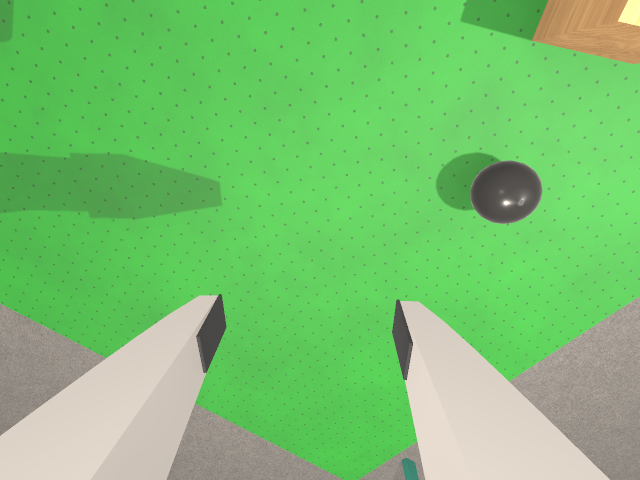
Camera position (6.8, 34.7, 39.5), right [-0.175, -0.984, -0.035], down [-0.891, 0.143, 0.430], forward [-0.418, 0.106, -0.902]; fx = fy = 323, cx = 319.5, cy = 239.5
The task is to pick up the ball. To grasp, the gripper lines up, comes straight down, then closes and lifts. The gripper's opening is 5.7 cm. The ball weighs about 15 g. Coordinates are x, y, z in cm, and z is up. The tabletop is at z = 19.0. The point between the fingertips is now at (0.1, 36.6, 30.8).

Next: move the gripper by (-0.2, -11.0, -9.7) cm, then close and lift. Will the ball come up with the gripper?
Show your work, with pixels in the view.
Open fingertips: (457, 184) and (558, 186)
Their height above the table: 2.0 cm
Way in: clear.
The fingers overlap it by 1.6 cm from their tips.
Width at the pads: 3.5 cm
Once gripped, the pads press on it about 10° from head-on.
Weight: about 15 g
Center of mass: (504, 192), 0.5 cm horizontally from the middle of where it's gripped
The pads can hold that.
Answer: Yes.

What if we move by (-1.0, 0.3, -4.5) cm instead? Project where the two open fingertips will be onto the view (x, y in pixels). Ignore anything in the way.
(253, 268) and (373, 271)

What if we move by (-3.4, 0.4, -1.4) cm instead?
(248, 355) and (384, 360)
